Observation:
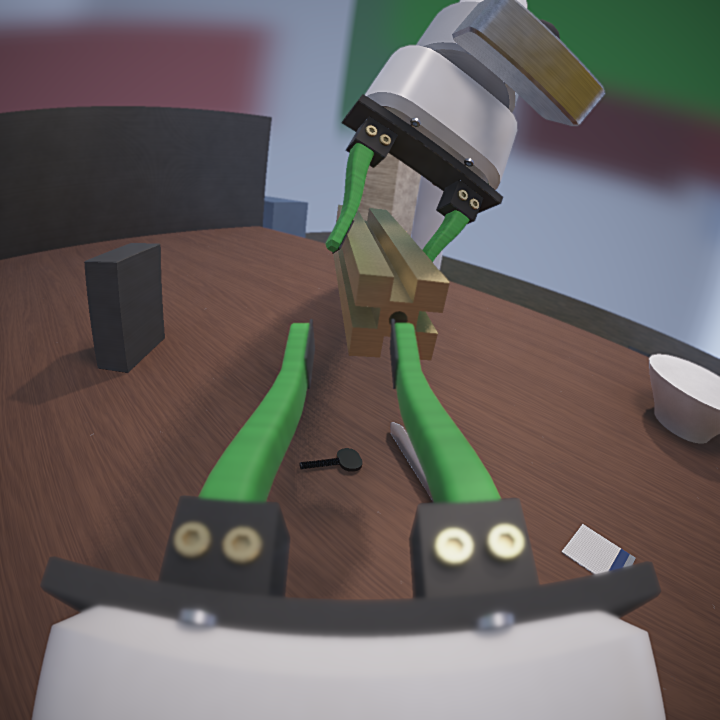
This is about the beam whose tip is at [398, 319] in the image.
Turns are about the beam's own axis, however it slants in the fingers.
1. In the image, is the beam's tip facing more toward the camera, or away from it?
Toward

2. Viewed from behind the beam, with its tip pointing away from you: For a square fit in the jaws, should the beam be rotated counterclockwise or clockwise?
Counterclockwise
